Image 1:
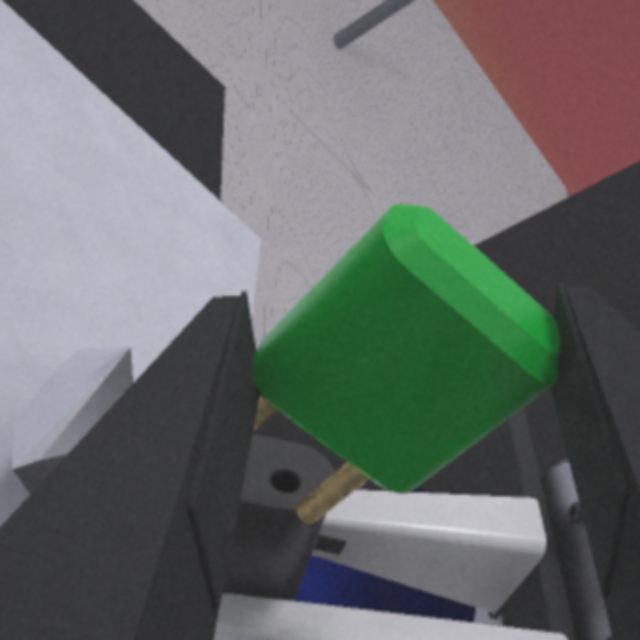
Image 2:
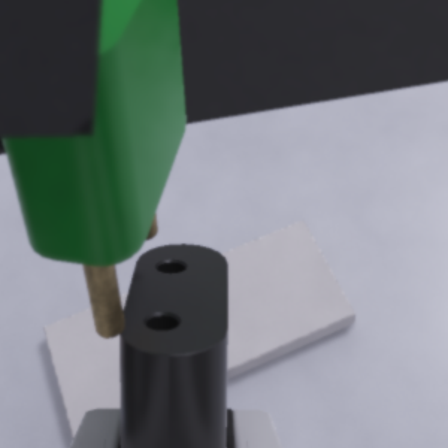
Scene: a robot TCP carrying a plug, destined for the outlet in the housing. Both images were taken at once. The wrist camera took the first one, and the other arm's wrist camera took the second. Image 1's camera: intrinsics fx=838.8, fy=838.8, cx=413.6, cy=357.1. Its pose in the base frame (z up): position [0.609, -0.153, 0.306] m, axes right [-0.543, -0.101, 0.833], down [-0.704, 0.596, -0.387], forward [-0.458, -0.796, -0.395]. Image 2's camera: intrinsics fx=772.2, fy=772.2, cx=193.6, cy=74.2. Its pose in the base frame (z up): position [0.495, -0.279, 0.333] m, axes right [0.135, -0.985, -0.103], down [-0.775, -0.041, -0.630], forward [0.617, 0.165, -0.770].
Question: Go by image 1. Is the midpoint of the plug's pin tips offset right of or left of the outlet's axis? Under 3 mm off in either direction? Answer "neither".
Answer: Right

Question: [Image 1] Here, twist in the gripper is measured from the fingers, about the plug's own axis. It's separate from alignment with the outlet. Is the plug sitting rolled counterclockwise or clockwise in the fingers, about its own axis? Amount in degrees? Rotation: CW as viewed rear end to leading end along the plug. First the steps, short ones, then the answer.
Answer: Across its leading end, its midline runs from (205, 442) to (314, 520)
Square in the fingers, that would run from (200, 453) to (317, 508)
So it's rolled about 13° clockwise
=> Clockwise, 13°

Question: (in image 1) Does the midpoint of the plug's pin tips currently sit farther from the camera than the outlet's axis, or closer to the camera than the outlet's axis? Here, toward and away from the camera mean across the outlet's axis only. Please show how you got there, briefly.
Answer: Image 1: leading end at (261, 482), outlet at (232, 470)
Image 2: leading end at (129, 277), outlet at (167, 291)
Let g be the gap along the axis, d the offset away from image 1's camera, and s the offset to the right in image 1
s ≈ 5.3 mm
In image 1 it looks -0.9 mm out along the axis: 0.68 g + 0.74 d - 0.02 s = -0.9
In image 2 it looks 2.2 mm out along the axis: 0.89 g - 0.06 d - 0.45 s = 2.2
Solving: g = 4.8 mm, d = -5.5 mm
=> Closer

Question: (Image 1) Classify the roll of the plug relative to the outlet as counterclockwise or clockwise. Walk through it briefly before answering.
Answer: Across its leading end, its midline runs from (205, 442) to (314, 520)
Matched to the outlet, that would run from (201, 451) to (316, 510)
So it's rolled about 11° clockwise
=> Clockwise

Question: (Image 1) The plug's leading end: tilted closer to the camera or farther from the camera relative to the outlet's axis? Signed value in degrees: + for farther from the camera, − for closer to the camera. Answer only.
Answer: 1

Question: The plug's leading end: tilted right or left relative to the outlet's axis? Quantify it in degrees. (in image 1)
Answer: Left, 24°

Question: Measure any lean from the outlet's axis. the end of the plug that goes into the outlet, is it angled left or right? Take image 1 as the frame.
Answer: left
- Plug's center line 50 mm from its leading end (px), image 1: (465, 303)
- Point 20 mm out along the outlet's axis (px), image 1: (252, 387)
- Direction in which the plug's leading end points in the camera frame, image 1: [-0.66, 0.57, 0.50]
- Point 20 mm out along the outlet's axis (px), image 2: (167, 175)
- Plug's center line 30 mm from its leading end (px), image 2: (106, 129)
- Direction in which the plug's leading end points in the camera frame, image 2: [0.05, 0.82, 0.57]
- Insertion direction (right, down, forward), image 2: [-0.01, 0.98, 0.19]
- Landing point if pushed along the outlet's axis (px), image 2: (129, 305)
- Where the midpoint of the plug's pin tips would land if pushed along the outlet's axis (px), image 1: (256, 500)

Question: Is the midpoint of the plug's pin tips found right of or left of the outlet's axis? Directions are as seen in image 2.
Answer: Left

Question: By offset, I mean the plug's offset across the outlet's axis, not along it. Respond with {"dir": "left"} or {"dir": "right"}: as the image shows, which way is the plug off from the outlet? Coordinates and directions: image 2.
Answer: {"dir": "left"}
